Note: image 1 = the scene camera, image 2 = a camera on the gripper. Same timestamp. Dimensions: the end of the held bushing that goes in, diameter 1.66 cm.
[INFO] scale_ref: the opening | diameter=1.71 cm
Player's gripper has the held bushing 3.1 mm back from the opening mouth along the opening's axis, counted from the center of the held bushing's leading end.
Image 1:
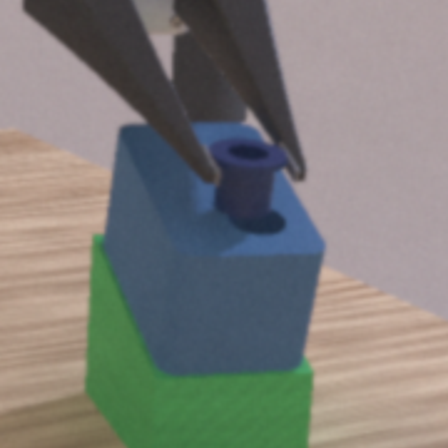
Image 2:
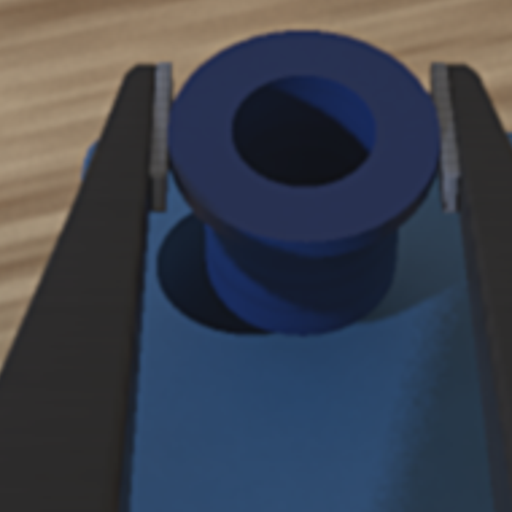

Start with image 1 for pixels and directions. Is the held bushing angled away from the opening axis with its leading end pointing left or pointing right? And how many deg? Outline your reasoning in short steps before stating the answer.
Leading end at (242, 206)
10 mm back along its center line: (245, 174)
If it were straight, that would be at (247, 176)
The difference has a component of 2.1 px left
At about 3.55 px/mm, that's 2.1 / 3.55 = 0.6 mm
Its back end leans asin(0.6 / 10) = 3° that way, so its leading end points right
Answer: Right, 3 deg

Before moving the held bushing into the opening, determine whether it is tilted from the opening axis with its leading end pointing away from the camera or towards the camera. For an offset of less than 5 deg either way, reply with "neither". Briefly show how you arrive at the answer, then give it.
If it were straight, the held bushing would be seen about 60° from end-on
It's seen about 68° from end-on
Its back end leans 68 - 60 = 8° away from the camera, so its leading end points towards the camera
Answer: Towards
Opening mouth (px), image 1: (257, 219)
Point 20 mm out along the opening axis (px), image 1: (268, 158)
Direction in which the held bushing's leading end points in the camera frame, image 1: [-0.11, 0.91, 0.40]
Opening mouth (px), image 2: (251, 263)
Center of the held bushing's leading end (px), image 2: (301, 255)
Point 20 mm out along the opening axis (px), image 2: (251, 88)
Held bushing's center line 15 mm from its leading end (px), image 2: (303, 142)
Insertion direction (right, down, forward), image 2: [0.00, 0.86, 0.51]
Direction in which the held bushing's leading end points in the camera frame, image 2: [0.00, 0.77, 0.64]
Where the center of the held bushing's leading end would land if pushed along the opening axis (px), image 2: (301, 280)
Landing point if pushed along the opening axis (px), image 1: (240, 216)

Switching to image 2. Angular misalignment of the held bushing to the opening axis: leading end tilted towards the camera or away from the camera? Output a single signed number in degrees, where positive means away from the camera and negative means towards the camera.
9

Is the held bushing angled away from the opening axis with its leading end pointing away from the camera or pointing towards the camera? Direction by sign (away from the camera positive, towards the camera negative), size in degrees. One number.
9

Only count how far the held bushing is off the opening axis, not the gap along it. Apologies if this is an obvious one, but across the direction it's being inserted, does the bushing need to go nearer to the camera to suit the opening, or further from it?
further

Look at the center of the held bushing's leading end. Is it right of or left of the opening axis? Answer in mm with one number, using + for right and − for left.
4.4

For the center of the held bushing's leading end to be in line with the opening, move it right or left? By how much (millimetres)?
Left, 4.4 mm
